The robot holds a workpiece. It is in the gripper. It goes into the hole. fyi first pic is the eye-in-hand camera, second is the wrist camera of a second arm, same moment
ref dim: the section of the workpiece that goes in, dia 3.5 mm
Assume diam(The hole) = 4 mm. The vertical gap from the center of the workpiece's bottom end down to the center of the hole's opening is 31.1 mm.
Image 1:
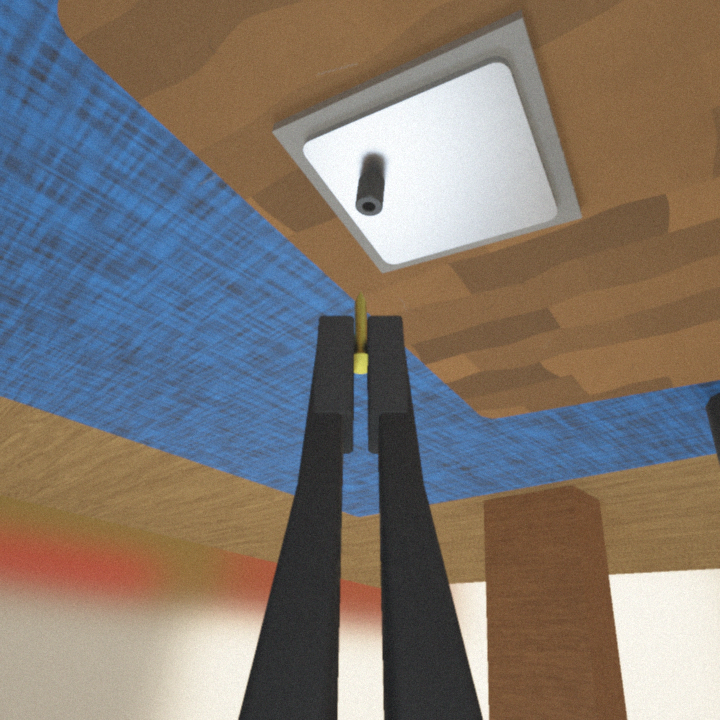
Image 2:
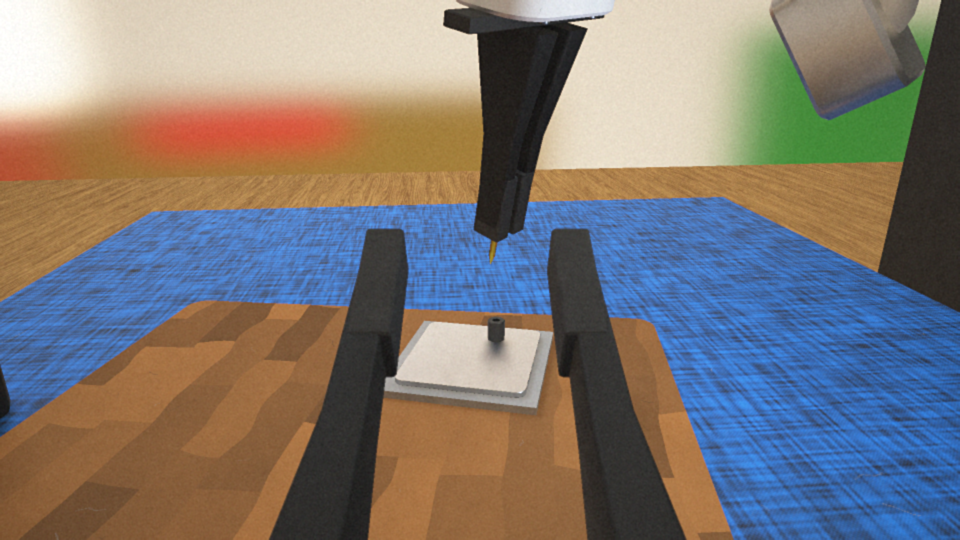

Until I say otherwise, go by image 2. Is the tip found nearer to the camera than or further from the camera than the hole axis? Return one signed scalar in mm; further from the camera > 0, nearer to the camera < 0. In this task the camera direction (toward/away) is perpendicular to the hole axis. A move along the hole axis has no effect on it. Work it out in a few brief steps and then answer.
Image 2: tip at (490, 263), hole at (496, 319)
Image 1: tip at (360, 291), hole at (368, 207)
Let g be the gap along the axis, d the offset away from image 2's camera, and s the offset to the right in image 2
s ≈ -3.2 mm
In image 2 it looks 29.2 mm out along the axis: 0.91 g + 0.42 d = 29.2
In image 1 it looks 0.4 mm across the axis (right is positive): -0.72 d - 0.69 s = 0.4
Solving: g = 30.9 mm, d = 2.5 mm
=> 2.5
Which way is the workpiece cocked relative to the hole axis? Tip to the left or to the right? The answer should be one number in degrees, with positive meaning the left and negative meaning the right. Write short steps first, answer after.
Tip at (490, 263)
10 mm back along its center line: (493, 247)
If it were straight, that would be at (490, 245)
The difference has a component of 2.6 px to the right
At about 1.94 px/mm, that's 2.6 / 1.94 = 1.3 mm
Its back end leans asin(1.3 / 10) = 7° that way, so its tip points to the left
=> 7
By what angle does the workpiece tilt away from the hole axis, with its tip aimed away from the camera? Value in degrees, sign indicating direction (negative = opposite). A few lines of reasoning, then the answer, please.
If it were straight, the workpiece would be seen about 71° from end-on
It's seen about 58° from end-on
Its back end leans 71 - 58 = 13° nearer to the camera, so its tip points further from the camera
=> 13
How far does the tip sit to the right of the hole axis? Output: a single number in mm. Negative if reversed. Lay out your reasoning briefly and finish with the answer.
Tip at (490, 263), hole at (496, 319)
Gap along the axis ≈ 31.1 mm
Pushed straight in, it lands at (490, 317)
Its miss has a component of 5.9 px to the left
Scale that way ≈ 1.86 px/mm
Offset = 5.9 / 1.86 = 3.2 mm
=> -3.2
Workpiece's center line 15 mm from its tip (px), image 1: (360, 325)
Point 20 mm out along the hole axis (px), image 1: (363, 254)
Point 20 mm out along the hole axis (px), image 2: (496, 285)
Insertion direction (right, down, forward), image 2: [0.01, 0.94, 0.34]
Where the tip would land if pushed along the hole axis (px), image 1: (369, 216)
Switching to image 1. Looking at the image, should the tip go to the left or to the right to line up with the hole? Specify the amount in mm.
Left, 0.4 mm
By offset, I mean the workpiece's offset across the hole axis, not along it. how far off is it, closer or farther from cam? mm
farther, 4.0 mm
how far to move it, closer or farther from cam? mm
closer, 4.0 mm
